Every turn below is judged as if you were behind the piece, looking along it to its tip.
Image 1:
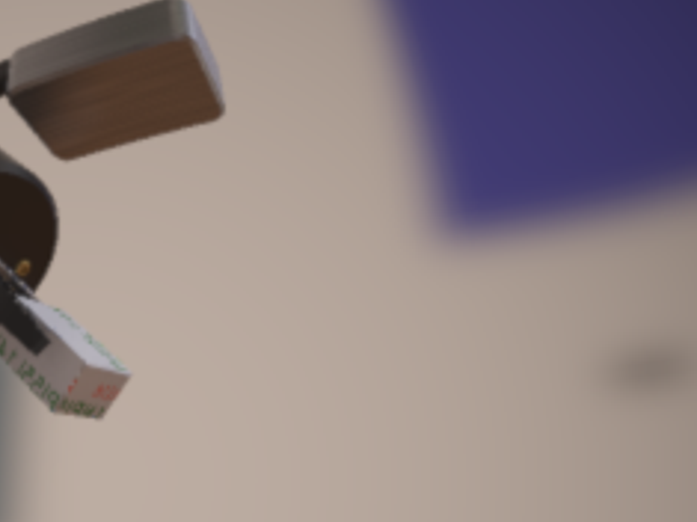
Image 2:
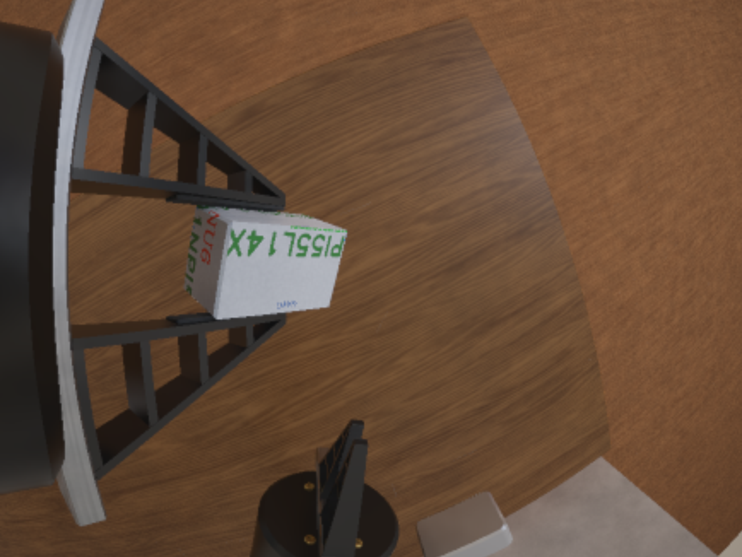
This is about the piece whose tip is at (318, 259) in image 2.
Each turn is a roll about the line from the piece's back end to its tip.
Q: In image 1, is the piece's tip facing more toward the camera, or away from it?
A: toward

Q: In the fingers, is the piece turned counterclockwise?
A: no
